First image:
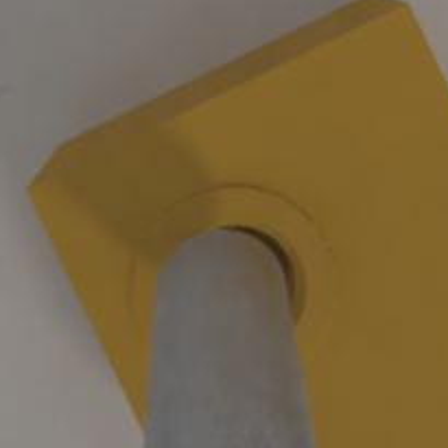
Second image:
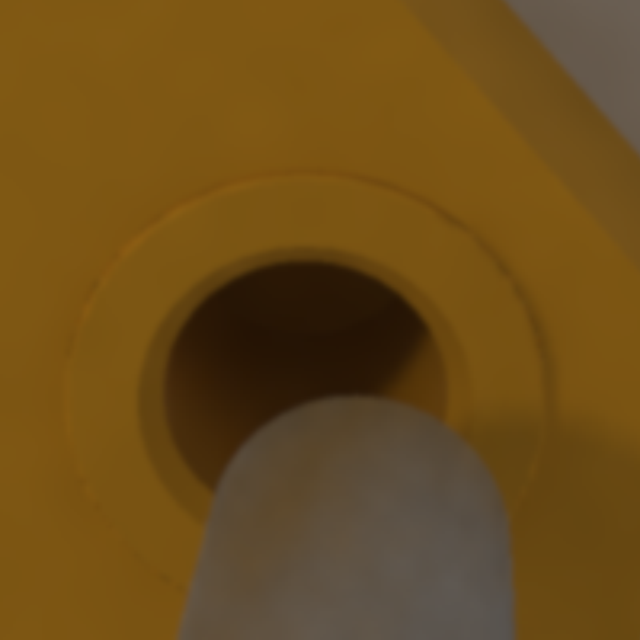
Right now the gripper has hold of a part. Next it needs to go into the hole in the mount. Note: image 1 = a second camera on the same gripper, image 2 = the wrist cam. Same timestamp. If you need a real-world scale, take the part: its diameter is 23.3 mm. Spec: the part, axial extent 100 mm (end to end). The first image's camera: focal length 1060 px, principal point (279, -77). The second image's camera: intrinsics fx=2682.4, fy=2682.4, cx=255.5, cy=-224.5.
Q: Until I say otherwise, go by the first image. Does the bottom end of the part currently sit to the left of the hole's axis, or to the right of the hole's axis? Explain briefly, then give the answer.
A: Leading end at (220, 286), hole at (235, 289)
Gap along the axis ≈ 13.9 mm
Pushed straight in, it lands at (220, 262)
Its miss has a component of 14.3 px left
Scale that way ≈ 5.18 px/mm
Offset = 14.3 / 5.18 = 2.8 mm
So: left
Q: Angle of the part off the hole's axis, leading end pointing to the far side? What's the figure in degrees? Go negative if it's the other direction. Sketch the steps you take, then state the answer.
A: If it were straight, the part would be seen about 18° from end-on
It's seen about 26° from end-on
Its tail end leans 26 - 18 = 8° to the far side, so its leading end points to the near side
So: -8
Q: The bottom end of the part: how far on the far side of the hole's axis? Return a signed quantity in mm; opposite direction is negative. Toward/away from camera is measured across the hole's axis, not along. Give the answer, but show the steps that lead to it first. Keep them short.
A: The first image: leading end at (220, 286), hole at (235, 289)
The second image: leading end at (359, 534), hole at (305, 404)
Let g be the gap along the axis, d the offset away from the first image's camera, and s the offset to the right in the first image
s ≈ -2.8 mm
In the first image it looks -0.7 mm out along the axis: 0.31 g + 0.95 d + 0.02 s = -0.7
In the second image it looks 9.8 mm out along the axis: 0.43 g - 0.86 d + 0.27 s = 9.8
Solving: g = 14.0 mm, d = -5.3 mm
So: -5.3
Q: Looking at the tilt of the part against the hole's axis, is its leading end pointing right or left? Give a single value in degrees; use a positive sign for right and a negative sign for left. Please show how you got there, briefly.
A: Leading end at (220, 286)
30 mm back along its center line: (225, 377)
If it were straight, that would be at (221, 351)
The difference has a component of 3.3 px right
At about 6.58 px/mm, that's 3.3 / 6.58 = 0.5 mm
Its tail end leans asin(0.5 / 30) = 1° that way, so its leading end points left
So: -1
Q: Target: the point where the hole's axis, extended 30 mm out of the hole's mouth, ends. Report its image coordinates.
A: (238, 349)
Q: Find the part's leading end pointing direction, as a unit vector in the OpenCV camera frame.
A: [-0.08, -0.13, 0.99]
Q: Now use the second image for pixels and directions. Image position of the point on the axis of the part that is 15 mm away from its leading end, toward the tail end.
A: (351, 610)
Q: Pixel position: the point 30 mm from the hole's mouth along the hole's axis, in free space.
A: (304, 588)
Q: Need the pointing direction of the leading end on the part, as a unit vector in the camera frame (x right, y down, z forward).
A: [0.08, -0.08, 0.99]
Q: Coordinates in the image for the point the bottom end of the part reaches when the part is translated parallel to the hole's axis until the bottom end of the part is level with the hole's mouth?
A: (356, 453)
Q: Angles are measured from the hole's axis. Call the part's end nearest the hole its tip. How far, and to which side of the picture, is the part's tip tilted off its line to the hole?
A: 3° to the right
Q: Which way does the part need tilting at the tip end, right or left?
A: Left
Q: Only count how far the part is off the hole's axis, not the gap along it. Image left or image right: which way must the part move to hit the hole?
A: Image left
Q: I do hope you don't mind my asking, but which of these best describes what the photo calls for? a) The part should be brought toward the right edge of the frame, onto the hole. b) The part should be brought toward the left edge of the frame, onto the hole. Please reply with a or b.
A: b
